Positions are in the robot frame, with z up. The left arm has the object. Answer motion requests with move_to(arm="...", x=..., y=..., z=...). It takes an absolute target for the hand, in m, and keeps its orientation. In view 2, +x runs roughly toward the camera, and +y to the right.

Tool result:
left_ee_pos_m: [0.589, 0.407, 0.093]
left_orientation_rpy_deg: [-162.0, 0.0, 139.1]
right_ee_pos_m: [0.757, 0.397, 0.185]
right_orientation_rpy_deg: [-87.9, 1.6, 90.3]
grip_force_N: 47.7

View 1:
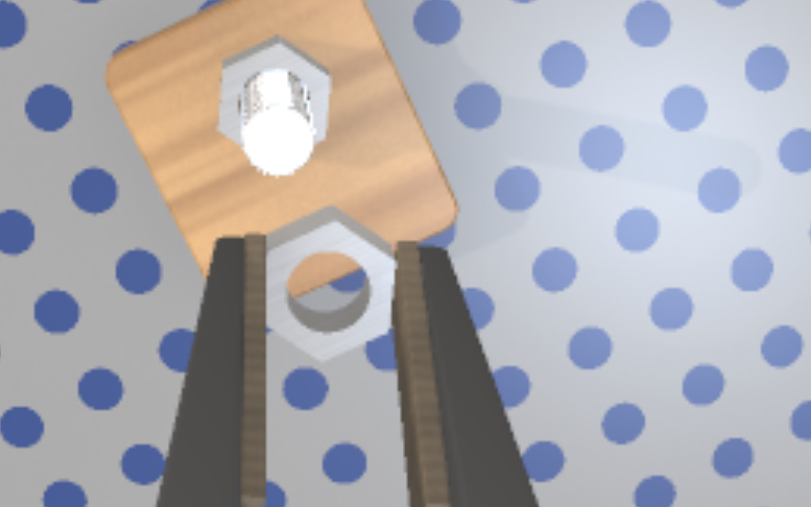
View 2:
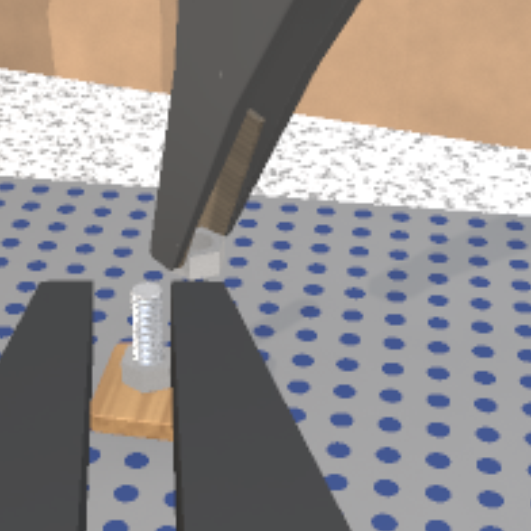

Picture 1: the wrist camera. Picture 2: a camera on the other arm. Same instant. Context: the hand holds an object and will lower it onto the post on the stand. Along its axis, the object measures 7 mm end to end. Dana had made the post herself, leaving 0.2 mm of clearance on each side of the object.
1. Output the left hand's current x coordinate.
0.589
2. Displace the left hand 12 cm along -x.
move_to(arm="left", x=0.469, y=0.407, z=0.093)
